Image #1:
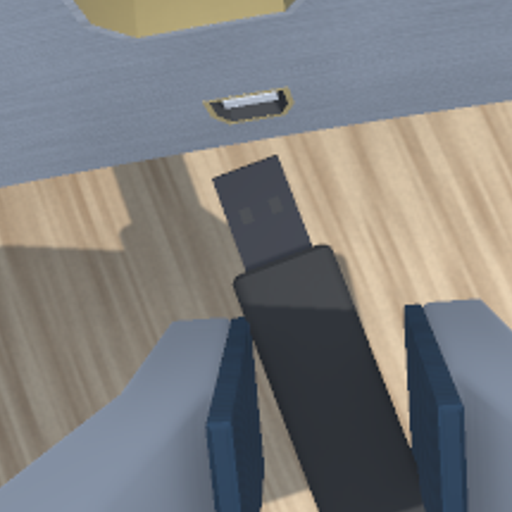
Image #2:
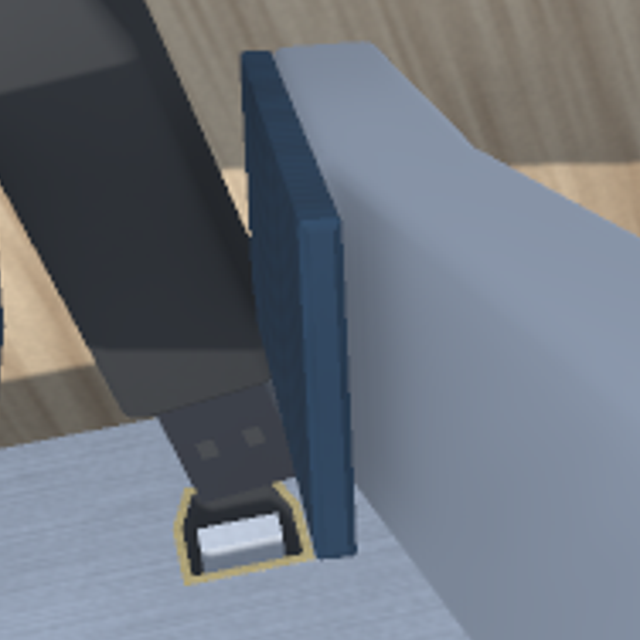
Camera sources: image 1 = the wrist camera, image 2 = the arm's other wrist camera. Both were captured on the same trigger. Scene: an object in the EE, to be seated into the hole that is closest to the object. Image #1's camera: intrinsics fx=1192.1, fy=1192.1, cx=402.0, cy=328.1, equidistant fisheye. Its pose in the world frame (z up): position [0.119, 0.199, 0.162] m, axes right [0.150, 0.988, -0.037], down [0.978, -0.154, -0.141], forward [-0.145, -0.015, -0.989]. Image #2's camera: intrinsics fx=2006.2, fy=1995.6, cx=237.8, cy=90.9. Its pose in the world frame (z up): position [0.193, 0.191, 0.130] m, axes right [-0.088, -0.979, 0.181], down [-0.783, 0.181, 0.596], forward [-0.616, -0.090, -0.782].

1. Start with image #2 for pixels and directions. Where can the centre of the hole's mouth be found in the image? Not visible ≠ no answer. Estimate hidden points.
(238,525)
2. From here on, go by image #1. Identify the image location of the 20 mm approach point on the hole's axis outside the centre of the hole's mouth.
(272,270)
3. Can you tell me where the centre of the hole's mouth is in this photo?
(251,107)
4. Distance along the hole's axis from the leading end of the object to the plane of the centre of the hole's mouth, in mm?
8.3 mm
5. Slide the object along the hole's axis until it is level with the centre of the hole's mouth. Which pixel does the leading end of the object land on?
(238,108)
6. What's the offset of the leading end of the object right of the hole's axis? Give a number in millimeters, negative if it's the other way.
-1.6
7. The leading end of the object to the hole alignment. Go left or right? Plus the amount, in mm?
Right, 1.6 mm
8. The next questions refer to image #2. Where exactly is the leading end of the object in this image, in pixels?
(249,454)
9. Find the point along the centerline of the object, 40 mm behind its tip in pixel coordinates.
(57,58)
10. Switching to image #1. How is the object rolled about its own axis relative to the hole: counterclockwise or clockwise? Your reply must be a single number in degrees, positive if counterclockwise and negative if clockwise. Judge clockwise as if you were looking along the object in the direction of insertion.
-5.0
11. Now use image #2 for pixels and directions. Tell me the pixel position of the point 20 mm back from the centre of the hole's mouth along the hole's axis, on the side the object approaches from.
(214,345)
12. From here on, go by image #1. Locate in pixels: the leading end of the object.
(246,174)
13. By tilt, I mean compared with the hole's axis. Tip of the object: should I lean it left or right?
Right.
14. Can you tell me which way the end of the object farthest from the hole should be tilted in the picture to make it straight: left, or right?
Left
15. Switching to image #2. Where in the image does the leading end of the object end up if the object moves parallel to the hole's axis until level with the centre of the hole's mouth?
(258,525)
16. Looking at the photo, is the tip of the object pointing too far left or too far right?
It's pointing too far right.
